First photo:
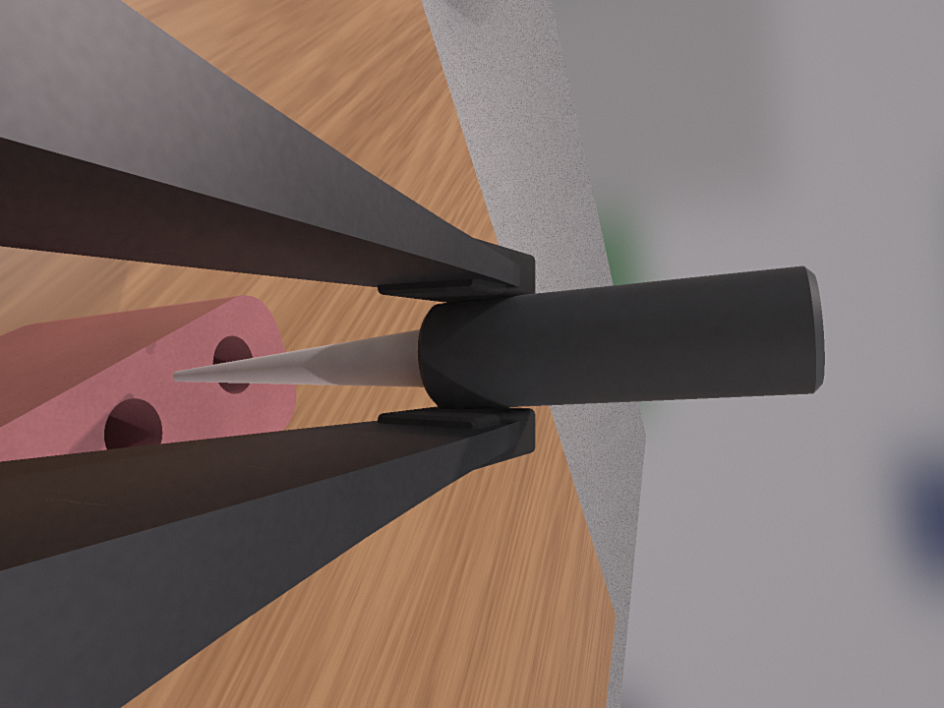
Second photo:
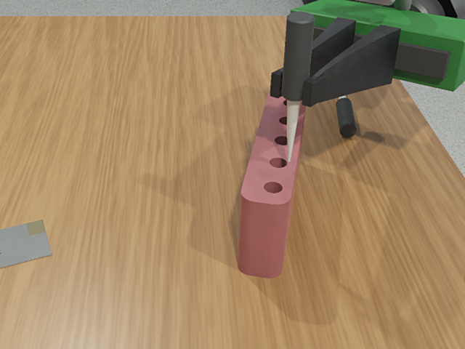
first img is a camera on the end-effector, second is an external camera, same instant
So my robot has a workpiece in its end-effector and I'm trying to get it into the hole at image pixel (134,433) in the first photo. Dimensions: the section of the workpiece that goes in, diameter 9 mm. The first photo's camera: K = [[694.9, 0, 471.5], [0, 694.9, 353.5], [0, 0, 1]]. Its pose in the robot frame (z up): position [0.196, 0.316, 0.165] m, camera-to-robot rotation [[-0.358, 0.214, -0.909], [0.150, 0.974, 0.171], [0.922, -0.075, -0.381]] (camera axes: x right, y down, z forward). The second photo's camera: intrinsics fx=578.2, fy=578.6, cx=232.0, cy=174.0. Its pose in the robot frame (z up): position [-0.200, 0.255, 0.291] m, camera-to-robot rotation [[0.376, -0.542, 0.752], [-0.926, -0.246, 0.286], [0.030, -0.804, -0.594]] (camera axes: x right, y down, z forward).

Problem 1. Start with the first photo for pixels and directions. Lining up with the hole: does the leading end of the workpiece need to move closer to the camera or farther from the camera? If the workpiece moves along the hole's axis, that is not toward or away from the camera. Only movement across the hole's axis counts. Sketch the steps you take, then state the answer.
The first photo: tip at (176, 376), hole at (134, 433)
The second photo: tip at (288, 161), hole at (278, 162)
Let g be the gap along the axis, d the offset away from the first photo's camera, and s the offset downward in the first photo
s ≈ -9.4 mm
In the first photo it looks 6.5 mm out along the axis: 0.66 g + 0.75 d + 0.04 s = 6.5
In the second photo it looks 1.7 mm out along the axis: 0.82 g - 0.5 d + 0.28 s = 1.7
Solving: g = 7.1 mm, d = 2.9 mm
Answer: Closer

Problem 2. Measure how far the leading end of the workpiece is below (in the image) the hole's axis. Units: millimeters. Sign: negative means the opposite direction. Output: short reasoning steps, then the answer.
Tip at (176, 376), hole at (134, 433)
Gap along the axis ≈ 7.1 mm
Pushed straight in, it lands at (146, 378)
Its miss has a component of 53.6 px up in the image
Scale that way ≈ 5.74 px/mm
Offset = 53.6 / 5.74 = 9.3 mm
Answer: -9.3

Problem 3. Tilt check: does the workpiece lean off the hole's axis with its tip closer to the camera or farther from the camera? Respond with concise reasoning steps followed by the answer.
If it were straight, the workpiece would be seen about 45° from end-on
It's seen about 46° from end-on
Its tail end leans 46 - 45 = 1° farther from the camera, so its tip points closer to the camera
Answer: Closer

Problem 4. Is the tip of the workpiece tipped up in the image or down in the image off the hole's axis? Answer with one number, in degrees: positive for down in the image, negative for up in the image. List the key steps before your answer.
Tip at (176, 376)
50 mm back along its center line: (442, 356)
If it were straight, that would be at (438, 354)
The difference has a component of 1.9 px down in the image
At about 6.82 px/mm, that's 1.9 / 6.82 = 0.3 mm
Its tail end leans asin(0.3 / 50) = 0° that way
Answer: 0

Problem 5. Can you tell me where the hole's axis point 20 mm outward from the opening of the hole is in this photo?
(226, 429)

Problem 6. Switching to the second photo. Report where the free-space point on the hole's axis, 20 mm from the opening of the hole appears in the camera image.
(280, 137)

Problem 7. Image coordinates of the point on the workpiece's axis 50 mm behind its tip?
(294, 94)

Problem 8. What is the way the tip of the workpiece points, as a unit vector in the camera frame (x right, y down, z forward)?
[-0.01, 0.79, 0.61]

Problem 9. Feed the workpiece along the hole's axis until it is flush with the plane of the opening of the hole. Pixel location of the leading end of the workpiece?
(287, 169)
